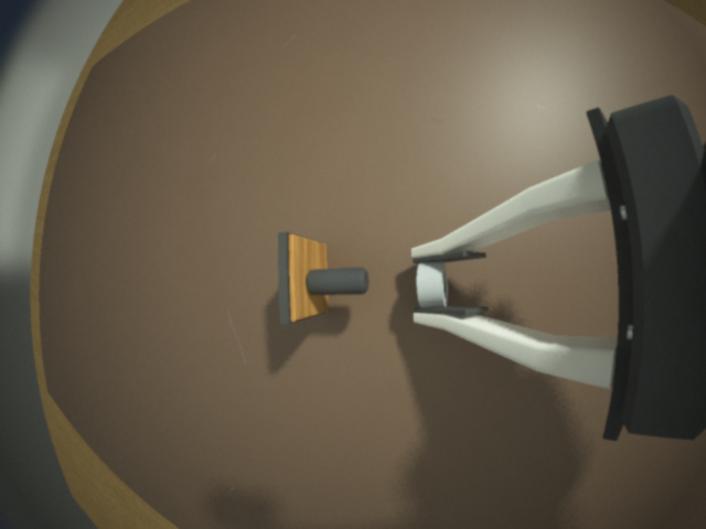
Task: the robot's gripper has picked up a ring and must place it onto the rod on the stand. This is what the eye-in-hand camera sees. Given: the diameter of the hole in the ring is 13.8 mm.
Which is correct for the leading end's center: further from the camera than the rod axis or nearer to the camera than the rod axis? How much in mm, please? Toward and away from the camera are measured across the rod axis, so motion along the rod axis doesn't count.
Unclear from this view: probably between 9 mm further and 20 mm further. I'd look again from closer, or from another side.

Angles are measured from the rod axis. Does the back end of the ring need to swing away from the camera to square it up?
Yes

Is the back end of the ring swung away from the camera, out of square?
No
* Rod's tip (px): x=366, y=280
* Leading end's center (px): x=421, y=285
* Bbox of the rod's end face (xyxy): [364, 270, 368, 291]
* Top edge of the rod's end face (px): x=366, y=270
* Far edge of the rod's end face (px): x=368, y=280
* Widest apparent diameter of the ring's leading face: 45 px
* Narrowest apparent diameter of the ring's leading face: 9 px
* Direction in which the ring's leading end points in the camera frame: [-0.91, 0.06, 0.42]
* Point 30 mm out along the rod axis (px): x=429, y=278
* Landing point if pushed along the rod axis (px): x=372, y=286
